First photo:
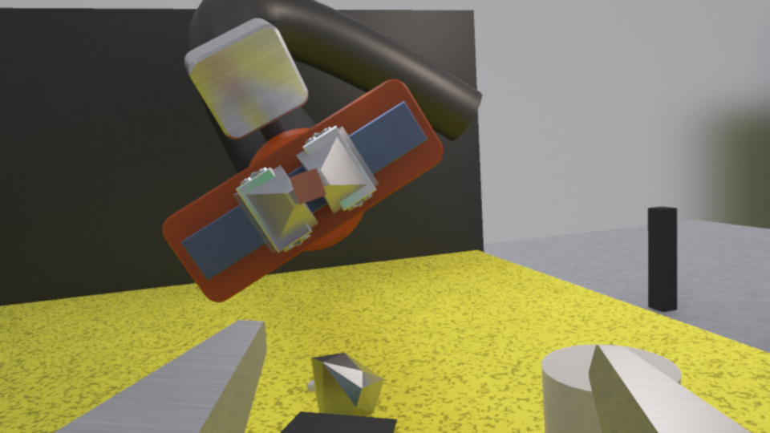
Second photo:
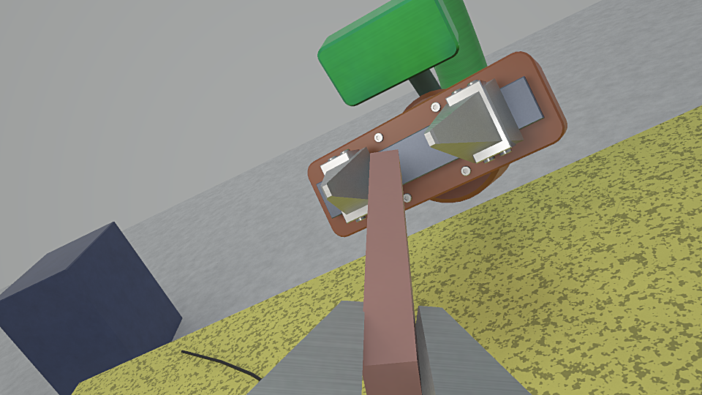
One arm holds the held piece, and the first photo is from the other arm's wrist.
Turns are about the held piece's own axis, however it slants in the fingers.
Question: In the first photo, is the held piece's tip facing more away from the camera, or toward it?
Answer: toward

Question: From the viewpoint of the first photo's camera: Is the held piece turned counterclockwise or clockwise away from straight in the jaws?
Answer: clockwise

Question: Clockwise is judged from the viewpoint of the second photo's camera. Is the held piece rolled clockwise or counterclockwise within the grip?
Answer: counterclockwise
